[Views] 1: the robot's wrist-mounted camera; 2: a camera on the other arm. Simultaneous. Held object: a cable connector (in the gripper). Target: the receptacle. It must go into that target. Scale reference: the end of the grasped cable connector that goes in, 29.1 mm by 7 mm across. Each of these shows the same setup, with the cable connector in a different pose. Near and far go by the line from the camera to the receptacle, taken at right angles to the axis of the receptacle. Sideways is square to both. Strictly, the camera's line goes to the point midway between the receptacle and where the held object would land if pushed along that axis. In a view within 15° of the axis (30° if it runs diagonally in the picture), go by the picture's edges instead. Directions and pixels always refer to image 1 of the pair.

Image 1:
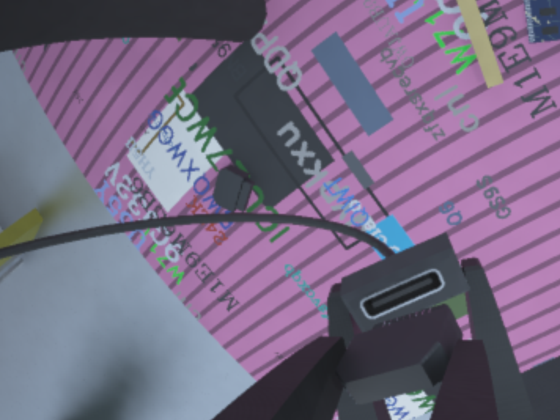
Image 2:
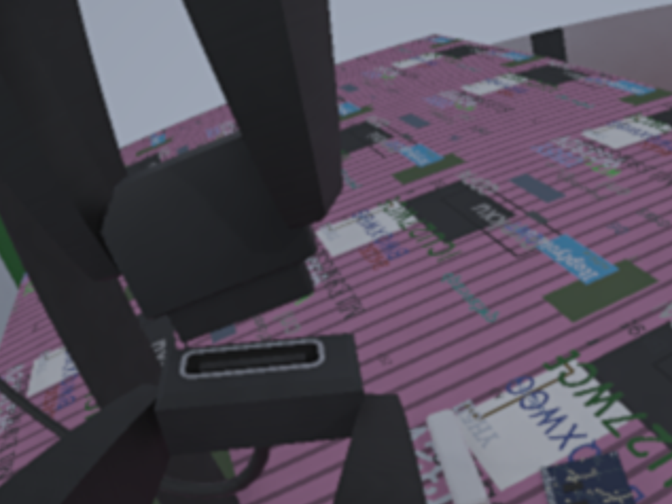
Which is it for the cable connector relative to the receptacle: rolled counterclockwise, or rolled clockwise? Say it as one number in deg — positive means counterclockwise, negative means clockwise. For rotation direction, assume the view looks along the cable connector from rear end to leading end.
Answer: +1.8

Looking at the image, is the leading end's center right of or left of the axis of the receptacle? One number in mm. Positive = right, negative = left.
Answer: +2

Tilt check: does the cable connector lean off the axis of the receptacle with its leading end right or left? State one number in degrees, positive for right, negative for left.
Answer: +18.1

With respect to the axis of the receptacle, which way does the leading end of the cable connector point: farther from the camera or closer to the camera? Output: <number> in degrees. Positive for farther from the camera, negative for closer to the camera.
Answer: +3.8

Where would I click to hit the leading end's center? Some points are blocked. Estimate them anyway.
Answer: [412, 322]

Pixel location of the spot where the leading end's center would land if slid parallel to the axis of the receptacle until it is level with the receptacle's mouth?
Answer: [408, 300]

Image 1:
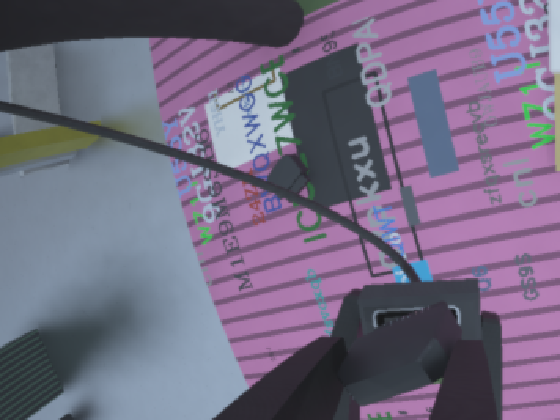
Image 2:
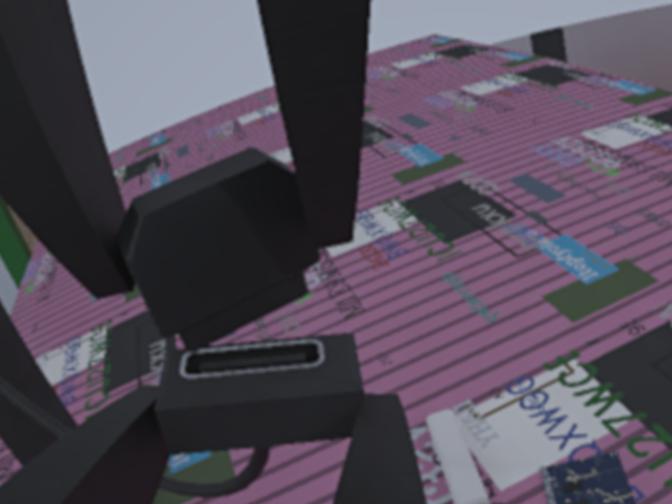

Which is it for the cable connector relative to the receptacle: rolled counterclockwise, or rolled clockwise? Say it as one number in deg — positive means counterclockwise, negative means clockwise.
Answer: +23.3

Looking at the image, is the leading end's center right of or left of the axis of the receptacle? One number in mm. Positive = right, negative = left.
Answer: -1

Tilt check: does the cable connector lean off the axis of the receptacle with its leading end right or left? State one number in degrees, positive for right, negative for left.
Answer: +6.7

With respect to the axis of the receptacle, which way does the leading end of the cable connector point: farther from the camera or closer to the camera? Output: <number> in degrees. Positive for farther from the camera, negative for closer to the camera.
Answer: -7.0

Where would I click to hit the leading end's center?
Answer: [412, 322]

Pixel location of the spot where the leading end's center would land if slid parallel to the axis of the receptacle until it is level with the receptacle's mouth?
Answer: [414, 311]

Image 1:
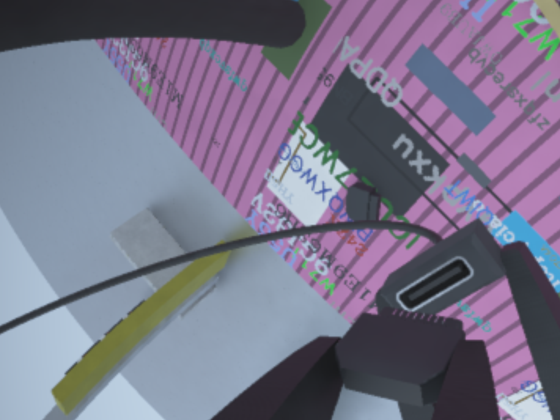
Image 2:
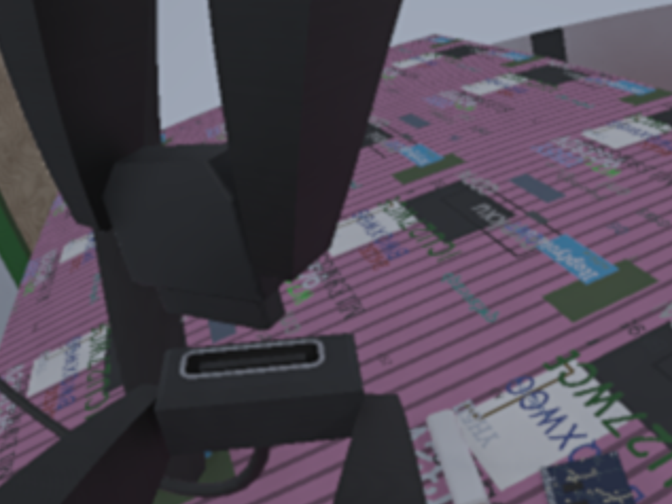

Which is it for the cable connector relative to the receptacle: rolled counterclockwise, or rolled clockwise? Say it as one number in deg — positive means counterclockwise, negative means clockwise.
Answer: -35.9

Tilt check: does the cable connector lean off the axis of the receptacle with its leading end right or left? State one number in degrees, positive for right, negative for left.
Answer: +7.9

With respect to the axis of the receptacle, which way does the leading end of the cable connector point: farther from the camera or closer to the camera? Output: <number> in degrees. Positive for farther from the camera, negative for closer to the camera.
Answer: -5.2

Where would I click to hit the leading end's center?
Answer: [422, 320]

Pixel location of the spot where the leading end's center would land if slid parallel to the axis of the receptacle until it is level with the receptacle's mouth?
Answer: [431, 297]

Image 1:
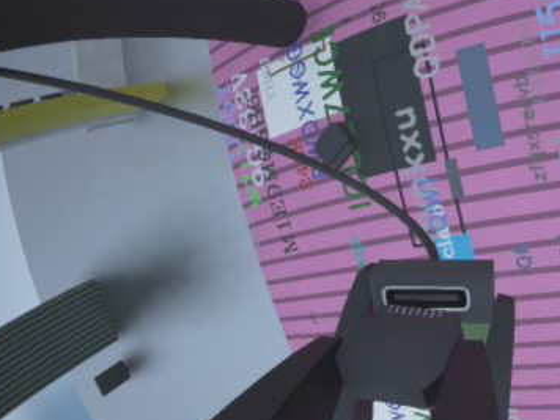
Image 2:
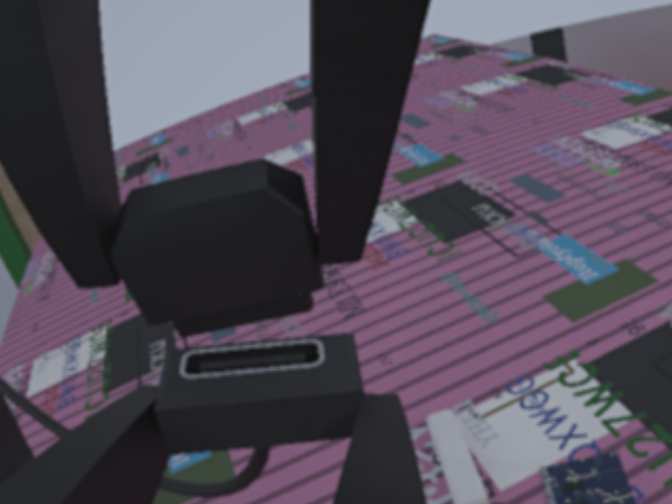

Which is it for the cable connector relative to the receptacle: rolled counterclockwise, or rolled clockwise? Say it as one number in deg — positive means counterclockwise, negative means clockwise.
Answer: +0.2

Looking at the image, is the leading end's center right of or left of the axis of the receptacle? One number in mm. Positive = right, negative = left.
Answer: 0

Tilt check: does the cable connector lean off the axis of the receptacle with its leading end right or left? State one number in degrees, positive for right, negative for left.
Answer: +0.8

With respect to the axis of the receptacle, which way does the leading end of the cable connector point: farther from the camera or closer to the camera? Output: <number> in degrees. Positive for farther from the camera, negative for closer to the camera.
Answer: -16.5

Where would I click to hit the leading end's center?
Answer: [418, 314]

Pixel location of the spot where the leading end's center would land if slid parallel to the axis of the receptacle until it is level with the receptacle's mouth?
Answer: [425, 298]
